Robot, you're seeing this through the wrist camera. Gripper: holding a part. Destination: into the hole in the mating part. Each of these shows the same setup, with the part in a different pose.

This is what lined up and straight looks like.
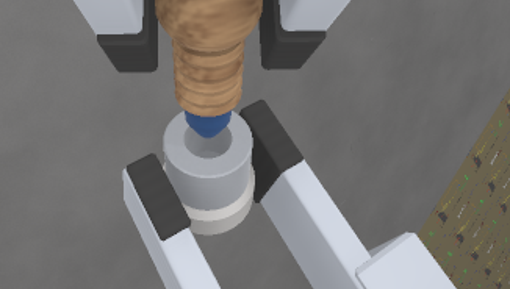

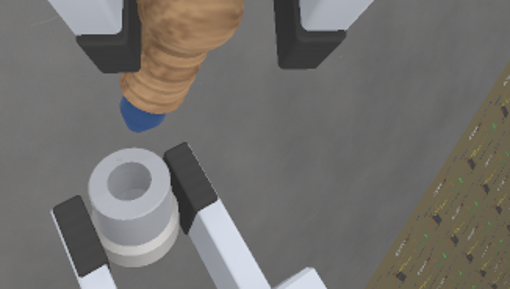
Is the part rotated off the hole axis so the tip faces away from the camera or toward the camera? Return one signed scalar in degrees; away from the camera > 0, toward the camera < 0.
5.7
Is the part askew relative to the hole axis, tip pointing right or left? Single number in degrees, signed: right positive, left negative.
-19.6
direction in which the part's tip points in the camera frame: [-0.35, 0.70, 0.62]

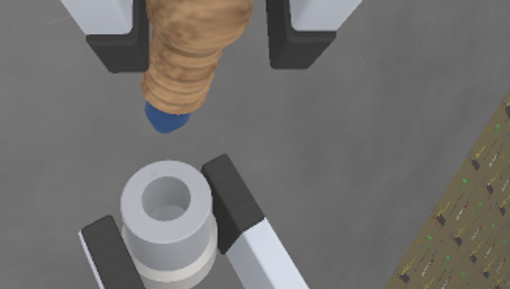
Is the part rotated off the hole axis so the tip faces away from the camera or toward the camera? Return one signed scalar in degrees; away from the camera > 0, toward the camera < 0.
3.4
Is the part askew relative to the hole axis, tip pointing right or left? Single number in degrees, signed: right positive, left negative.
-12.8
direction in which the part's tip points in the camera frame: [-0.23, 0.72, 0.66]

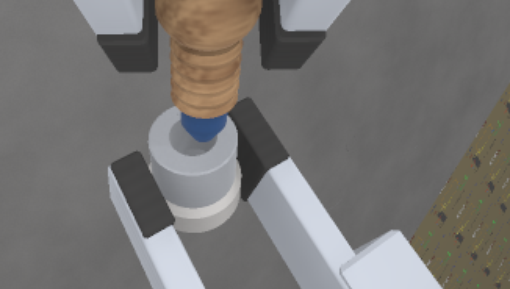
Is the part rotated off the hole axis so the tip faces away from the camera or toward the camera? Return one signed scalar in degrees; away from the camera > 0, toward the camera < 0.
-2.2
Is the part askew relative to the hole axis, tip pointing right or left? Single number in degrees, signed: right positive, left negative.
-1.5
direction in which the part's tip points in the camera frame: [-0.03, 0.78, 0.63]
